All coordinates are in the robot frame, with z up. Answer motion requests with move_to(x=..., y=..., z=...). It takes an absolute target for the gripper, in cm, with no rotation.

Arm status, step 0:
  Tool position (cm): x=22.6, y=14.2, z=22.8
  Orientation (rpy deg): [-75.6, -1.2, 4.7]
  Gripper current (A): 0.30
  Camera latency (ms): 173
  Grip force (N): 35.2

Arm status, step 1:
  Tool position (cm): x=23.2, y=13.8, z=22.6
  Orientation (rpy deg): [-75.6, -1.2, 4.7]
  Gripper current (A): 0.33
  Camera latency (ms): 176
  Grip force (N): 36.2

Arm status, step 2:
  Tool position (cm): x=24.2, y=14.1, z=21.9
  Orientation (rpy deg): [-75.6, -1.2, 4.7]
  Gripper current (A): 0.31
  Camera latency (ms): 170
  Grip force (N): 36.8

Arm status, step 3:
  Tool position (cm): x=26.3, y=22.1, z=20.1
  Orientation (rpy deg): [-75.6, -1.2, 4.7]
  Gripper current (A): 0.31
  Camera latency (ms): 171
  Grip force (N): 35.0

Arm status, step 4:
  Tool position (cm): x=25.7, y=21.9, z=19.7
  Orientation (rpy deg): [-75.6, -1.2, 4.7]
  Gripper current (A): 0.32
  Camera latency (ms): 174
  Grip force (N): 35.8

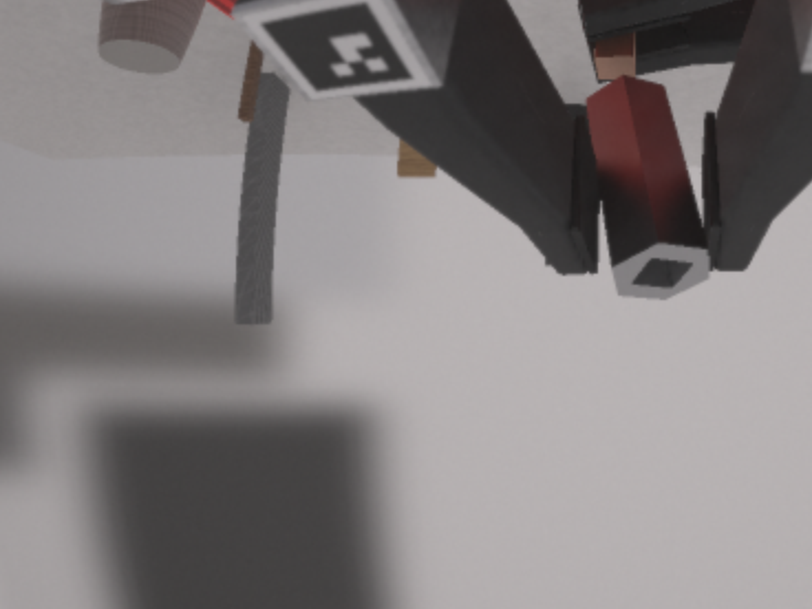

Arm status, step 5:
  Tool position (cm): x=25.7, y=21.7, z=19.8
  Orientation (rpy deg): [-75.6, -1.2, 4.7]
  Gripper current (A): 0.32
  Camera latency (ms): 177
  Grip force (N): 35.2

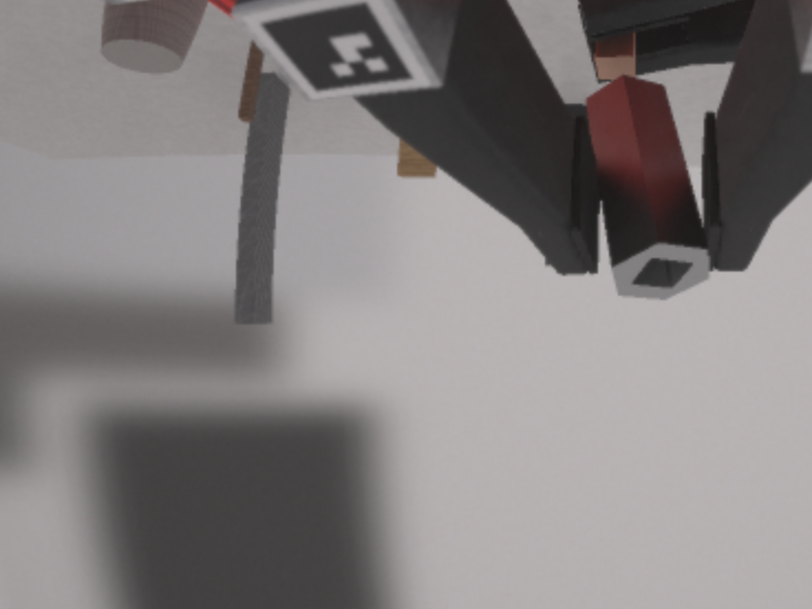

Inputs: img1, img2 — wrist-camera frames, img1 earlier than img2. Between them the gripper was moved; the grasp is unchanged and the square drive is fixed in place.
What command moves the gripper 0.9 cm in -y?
move_to(x=25.7, y=20.8, z=19.8)
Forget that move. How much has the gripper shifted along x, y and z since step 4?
x=0.0, y=-0.2, z=0.1
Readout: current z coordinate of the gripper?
19.8
